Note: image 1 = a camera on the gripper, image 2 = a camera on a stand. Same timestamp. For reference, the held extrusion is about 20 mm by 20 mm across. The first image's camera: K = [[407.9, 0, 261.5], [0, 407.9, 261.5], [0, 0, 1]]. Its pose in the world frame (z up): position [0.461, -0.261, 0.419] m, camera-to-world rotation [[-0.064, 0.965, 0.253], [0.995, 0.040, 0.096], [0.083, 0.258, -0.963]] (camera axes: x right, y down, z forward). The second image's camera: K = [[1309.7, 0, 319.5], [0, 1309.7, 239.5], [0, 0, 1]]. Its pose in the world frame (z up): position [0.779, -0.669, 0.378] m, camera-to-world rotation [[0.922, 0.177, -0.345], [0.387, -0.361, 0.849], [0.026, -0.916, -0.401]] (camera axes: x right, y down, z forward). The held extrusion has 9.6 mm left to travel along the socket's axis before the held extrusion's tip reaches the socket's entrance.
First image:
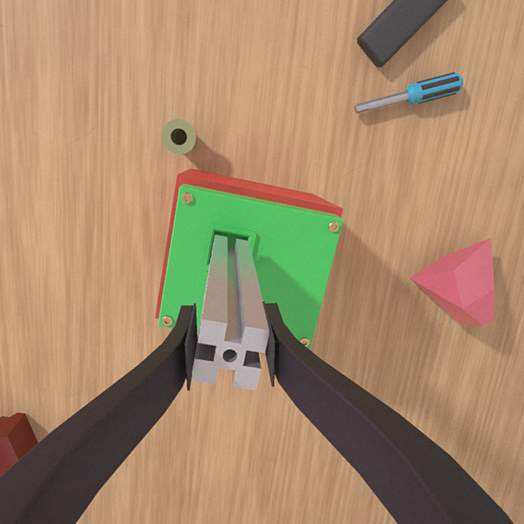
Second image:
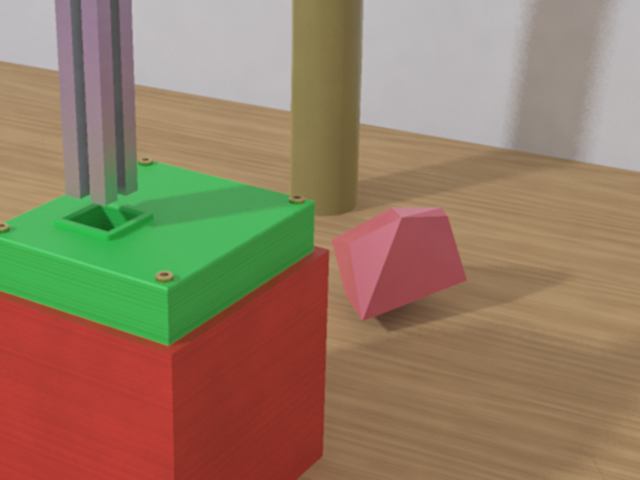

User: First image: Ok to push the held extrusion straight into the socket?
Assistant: Yes. It's lined up and straight, so guide it straight in.
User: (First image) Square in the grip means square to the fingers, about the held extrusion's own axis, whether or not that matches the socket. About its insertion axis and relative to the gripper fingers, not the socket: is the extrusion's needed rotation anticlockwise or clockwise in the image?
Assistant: anticlockwise
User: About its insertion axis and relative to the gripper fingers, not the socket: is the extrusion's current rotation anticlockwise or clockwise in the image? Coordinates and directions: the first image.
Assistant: clockwise
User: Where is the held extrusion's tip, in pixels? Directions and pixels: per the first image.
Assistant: [228, 254]
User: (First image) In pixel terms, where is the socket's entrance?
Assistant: [228, 251]
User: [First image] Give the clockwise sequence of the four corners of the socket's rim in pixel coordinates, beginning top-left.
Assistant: [214, 231], [249, 237], [242, 270], [208, 264]
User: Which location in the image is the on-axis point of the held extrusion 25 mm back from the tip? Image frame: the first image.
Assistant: [228, 265]
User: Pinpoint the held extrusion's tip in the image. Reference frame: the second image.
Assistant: [102, 192]
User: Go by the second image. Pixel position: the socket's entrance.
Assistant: [103, 215]
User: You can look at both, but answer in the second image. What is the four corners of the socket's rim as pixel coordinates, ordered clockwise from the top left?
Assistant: [65, 218], [100, 201], [141, 212], [107, 230]
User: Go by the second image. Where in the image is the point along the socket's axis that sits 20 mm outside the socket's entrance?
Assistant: [101, 168]
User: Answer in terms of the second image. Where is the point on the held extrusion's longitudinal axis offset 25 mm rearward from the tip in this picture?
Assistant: [99, 132]
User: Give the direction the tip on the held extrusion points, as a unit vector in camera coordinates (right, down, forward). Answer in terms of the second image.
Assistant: [-0.03, 0.91, 0.40]
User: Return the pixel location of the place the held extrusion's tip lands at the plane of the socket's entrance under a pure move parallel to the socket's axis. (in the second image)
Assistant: [103, 215]
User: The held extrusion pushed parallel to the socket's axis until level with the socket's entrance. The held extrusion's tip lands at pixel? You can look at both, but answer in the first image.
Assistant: [228, 250]
